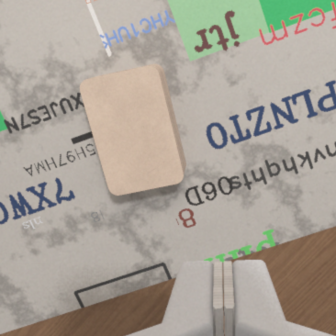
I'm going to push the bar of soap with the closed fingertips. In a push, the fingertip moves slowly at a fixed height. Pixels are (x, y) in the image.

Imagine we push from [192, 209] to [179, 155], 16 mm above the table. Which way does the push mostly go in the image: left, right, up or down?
up

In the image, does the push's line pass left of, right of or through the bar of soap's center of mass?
Right of it

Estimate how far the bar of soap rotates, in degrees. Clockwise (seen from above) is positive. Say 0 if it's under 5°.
-13
